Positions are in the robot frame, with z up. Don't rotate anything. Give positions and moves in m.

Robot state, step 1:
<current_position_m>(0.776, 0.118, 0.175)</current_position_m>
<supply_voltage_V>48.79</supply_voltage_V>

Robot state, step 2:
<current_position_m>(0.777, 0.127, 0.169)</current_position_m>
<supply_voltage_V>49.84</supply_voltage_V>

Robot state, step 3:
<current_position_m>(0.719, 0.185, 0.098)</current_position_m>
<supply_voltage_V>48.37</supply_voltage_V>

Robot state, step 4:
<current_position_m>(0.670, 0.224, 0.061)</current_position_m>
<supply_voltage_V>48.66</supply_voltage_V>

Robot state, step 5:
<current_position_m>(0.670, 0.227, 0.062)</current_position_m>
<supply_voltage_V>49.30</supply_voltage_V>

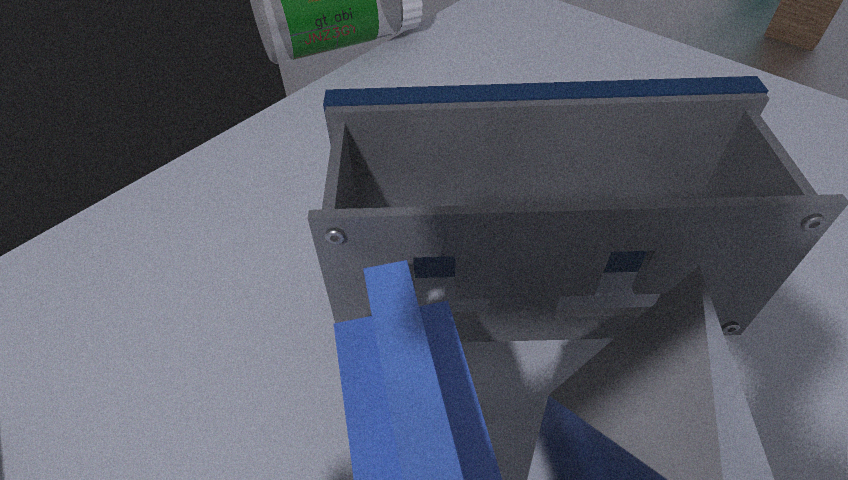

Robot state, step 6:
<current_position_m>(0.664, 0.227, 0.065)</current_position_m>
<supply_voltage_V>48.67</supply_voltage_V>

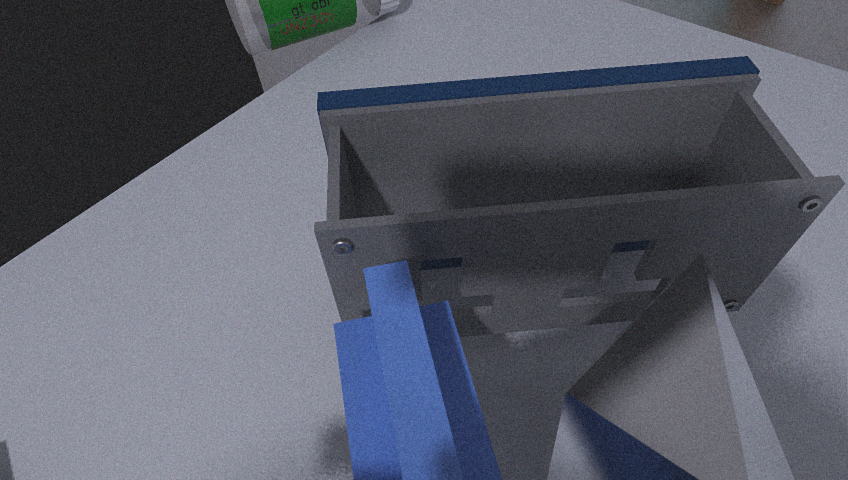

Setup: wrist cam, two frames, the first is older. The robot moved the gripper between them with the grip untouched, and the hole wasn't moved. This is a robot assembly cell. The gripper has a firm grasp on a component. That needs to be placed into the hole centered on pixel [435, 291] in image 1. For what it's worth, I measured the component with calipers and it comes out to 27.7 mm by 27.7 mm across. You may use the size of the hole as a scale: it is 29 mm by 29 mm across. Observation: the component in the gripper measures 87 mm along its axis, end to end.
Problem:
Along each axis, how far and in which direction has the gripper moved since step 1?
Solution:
(-0.112, 0.109, -0.110)

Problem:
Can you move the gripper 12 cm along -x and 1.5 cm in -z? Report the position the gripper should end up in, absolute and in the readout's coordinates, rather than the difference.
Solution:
(0.544, 0.227, 0.050)
